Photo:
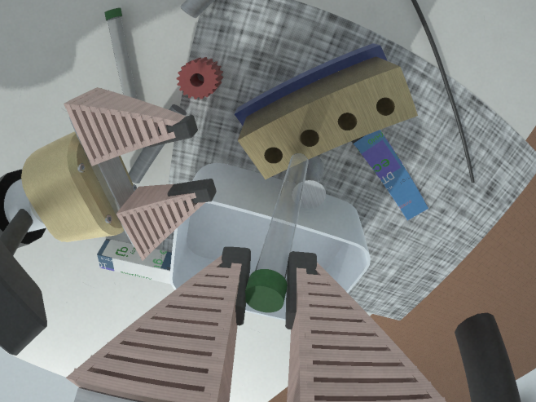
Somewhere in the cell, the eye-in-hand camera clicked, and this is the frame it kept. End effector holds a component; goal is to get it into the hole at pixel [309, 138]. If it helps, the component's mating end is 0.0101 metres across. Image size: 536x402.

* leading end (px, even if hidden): [299, 160]
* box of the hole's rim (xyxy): [300, 129, 319, 146]
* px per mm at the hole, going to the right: 1.8
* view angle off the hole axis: 22°
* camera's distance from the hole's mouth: 17.1 cm
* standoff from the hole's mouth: 7 mm
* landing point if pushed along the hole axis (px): [298, 155]
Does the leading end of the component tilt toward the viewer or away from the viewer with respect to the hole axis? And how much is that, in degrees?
3° away
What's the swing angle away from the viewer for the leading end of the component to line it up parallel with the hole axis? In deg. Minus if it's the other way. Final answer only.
-3
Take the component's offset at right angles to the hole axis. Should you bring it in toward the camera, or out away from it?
In toward the camera
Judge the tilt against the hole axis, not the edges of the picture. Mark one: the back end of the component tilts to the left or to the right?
left
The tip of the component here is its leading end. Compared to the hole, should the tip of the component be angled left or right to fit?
Left.
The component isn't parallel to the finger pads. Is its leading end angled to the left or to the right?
right
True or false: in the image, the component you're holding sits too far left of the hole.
True
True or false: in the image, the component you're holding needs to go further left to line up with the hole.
False
